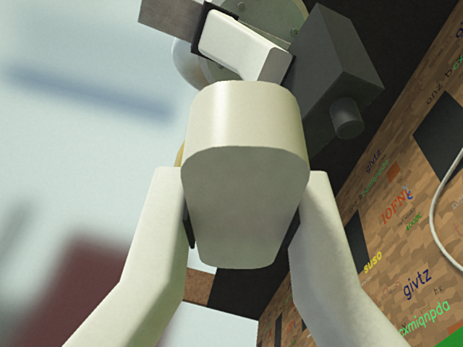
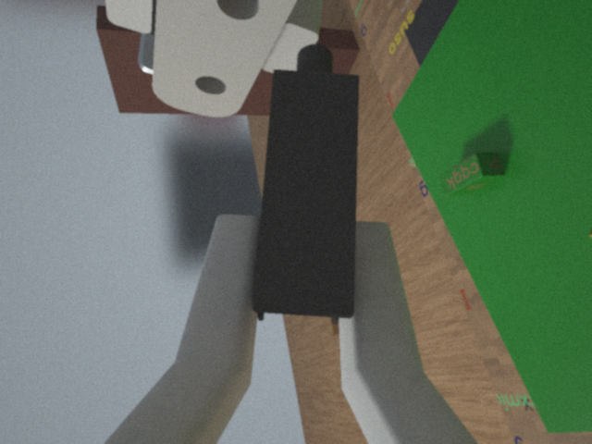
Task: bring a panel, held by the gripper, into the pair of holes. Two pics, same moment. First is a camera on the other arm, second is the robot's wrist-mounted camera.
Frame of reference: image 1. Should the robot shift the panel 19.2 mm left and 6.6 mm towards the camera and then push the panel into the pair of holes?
No. Roll the panel 22 degrees clockwise, as seen from its back end. Then make that move, and guide it straight in.

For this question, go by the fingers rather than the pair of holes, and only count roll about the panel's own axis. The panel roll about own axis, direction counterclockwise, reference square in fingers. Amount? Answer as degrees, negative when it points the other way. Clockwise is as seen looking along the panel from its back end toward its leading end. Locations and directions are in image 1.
0
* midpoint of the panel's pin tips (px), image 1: (317, 162)
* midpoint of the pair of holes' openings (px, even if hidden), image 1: (247, 173)
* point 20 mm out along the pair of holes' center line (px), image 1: (247, 121)
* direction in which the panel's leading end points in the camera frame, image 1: [-0.01, 0.81, -0.58]
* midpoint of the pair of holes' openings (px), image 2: (222, 51)
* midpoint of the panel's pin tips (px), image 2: (310, 96)
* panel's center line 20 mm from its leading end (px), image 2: (305, 179)
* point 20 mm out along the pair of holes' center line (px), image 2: (213, 137)
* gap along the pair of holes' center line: 6.0 mm
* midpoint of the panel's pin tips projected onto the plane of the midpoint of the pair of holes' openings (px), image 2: (311, 73)
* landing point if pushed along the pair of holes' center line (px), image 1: (320, 179)

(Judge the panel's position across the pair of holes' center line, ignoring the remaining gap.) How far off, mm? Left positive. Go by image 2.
-19.9 mm

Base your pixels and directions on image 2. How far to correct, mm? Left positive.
19.9 mm
